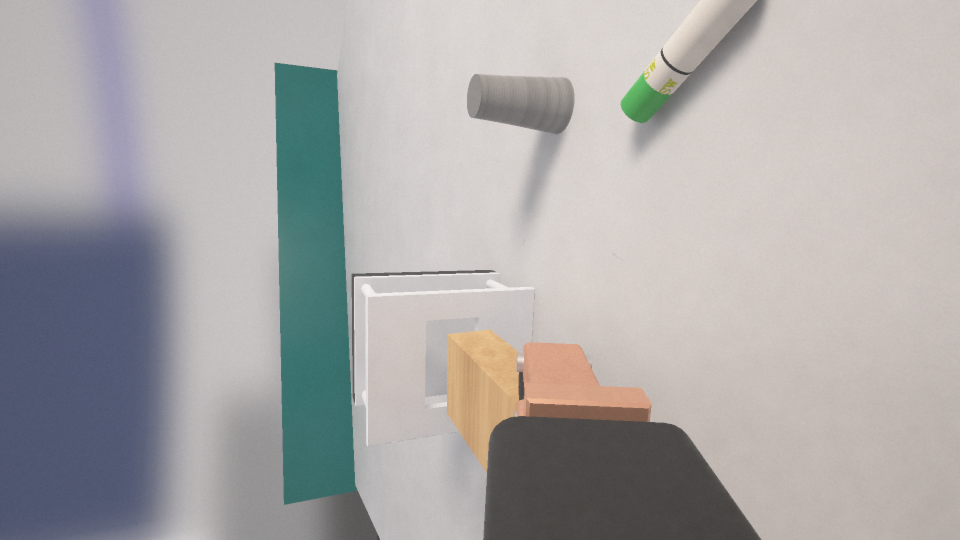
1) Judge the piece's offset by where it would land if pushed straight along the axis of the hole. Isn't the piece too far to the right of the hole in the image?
Yes
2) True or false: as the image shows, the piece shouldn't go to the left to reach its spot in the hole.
False
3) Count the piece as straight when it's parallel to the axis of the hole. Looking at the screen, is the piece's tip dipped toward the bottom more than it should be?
No
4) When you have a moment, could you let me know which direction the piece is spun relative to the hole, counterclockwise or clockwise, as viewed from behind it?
Counterclockwise
